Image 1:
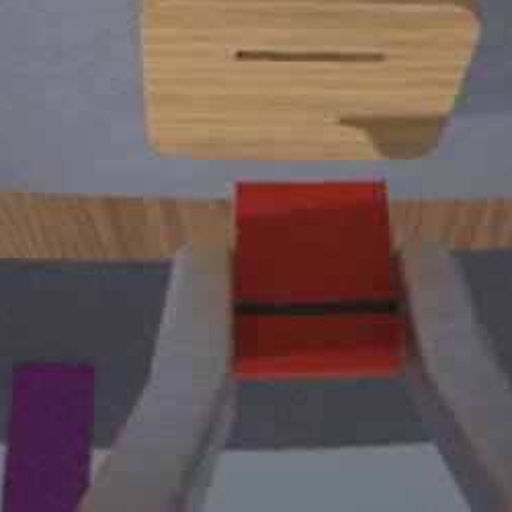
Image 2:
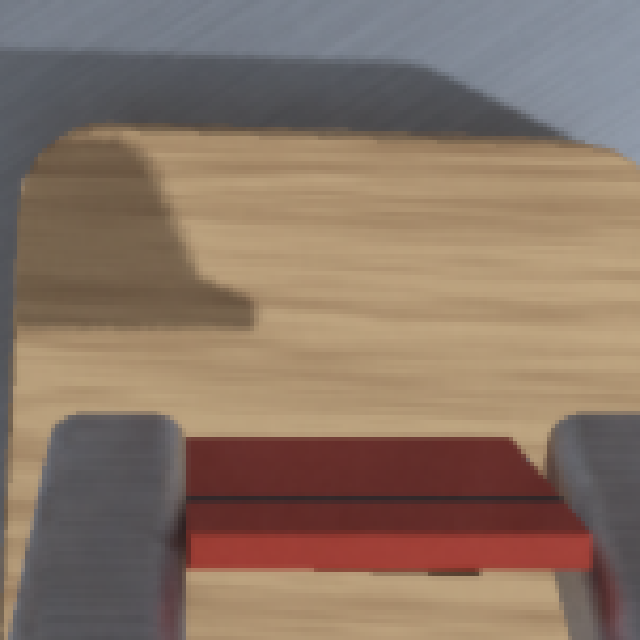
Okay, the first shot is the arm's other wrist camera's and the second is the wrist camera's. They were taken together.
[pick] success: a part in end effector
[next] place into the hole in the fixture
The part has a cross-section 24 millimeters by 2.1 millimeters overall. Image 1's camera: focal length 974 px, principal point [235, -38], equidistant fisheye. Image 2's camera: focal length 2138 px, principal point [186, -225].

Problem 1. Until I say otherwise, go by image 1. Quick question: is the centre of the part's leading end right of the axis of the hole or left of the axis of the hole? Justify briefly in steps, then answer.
Leading end at [310, 184], hole at [312, 57]
Gap along the axis ≈ 17.2 mm
Pushed straight in, it lands at [306, 95]
Its miss has a component of 8.0 px left
Scale that way ≈ 6.04 px/mm
Offset = 8.0 / 6.04 = 1.3 mm
=> left

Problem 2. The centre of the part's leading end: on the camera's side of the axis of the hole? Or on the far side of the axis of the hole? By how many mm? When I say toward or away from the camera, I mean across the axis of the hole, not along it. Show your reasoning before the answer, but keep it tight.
Image 1: leading end at [310, 184], hole at [312, 57]
Image 2: leading end at [348, 451], hole at [330, 555]
Let g be the gap along the axis, d the offset away from image 1's camera, and s the offset to the right in image 1
s ≈ -1.3 mm
In image 1 it looks 20.5 mm out along the axis: 0.81 g + 0.59 d = 20.5
In image 2 it looks -6.6 mm out along the axis: 0.23 g - 0.96 d - 0.18 s = -6.6
Solving: g = 17.1 mm, d = 11.2 mm
=> far side, 11.2 mm

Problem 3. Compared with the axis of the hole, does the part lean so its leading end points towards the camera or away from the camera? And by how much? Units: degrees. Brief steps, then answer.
Leading end at [310, 184]
30 mm back along its center line: [318, 362]
If it were straight, that would be at [318, 362]
The difference has a component of 0.0 px away from the camera
At about 2.07 px/mm, that's 0.0 / 2.07 = 0.0 mm
Its back end leans asin(0.0 / 30) = 0° that way
=> 0 deg

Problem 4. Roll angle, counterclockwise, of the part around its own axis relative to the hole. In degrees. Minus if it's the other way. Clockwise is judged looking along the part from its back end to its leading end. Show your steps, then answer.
Across its leading end, its midline runs from [235, 184] to [384, 183]
Matched to the hole, that would run from [235, 183] to [384, 184]
So it's rolled about 2° counterclockwise
=> 2
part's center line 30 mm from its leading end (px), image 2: [386, 544]
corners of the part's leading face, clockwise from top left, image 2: [186, 436], [510, 436], [511, 466], [186, 466]
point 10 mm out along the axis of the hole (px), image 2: [339, 585]
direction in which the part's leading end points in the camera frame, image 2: [0.00, 0.13, 0.99]
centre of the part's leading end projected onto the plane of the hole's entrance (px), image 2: [332, 412]
